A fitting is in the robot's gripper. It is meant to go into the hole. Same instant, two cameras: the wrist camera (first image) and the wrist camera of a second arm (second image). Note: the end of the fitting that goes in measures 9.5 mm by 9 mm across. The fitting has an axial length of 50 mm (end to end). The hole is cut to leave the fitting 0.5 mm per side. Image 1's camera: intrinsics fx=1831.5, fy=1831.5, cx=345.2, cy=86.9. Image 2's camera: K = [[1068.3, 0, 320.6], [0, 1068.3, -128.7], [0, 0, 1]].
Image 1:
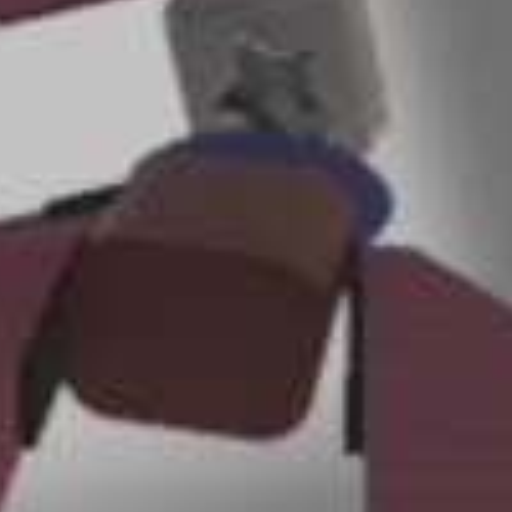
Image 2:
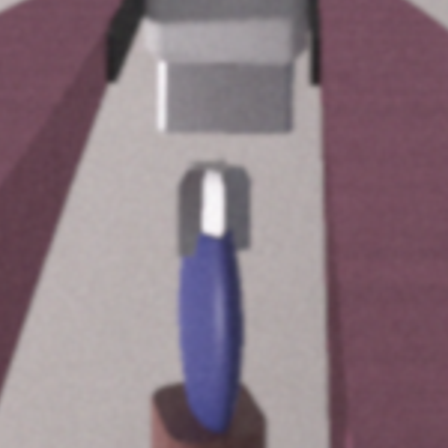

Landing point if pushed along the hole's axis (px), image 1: (293, 111)

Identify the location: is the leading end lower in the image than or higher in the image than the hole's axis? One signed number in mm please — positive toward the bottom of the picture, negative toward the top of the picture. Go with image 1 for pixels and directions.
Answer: 1.8
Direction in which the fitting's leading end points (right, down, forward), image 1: [0.10, -0.24, 0.97]
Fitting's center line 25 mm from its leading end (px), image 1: (249, 216)

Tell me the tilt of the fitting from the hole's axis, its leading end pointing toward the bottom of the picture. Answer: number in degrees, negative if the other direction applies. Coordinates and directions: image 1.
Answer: -1
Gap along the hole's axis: 7.3 mm

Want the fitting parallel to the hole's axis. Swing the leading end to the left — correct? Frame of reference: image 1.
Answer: Yes
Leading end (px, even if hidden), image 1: (290, 130)
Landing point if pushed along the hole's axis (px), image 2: (213, 109)
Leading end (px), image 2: (212, 166)
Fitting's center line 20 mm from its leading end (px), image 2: (209, 325)
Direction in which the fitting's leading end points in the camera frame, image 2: [0.02, -1.00, 0.03]
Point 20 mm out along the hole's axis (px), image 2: (227, 268)
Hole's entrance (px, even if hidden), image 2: (229, 113)
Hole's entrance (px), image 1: (271, 92)

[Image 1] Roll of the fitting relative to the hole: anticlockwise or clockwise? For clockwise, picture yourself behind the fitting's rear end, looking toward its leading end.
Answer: Clockwise
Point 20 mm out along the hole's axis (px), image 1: (262, 146)

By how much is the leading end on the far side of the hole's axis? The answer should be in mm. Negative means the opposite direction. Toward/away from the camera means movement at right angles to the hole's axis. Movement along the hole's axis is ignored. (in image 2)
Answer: 1.7

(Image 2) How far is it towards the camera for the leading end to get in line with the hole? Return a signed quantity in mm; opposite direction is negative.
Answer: 1.7
